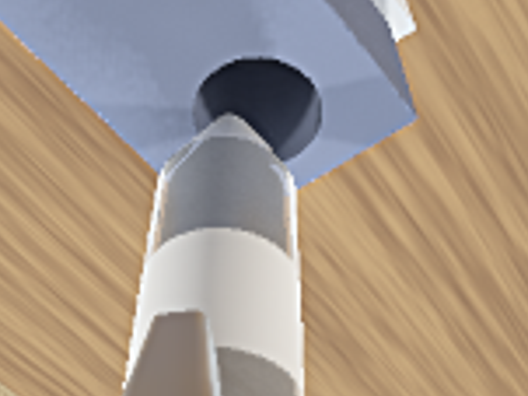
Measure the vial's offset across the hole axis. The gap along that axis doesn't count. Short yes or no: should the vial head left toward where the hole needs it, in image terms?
No
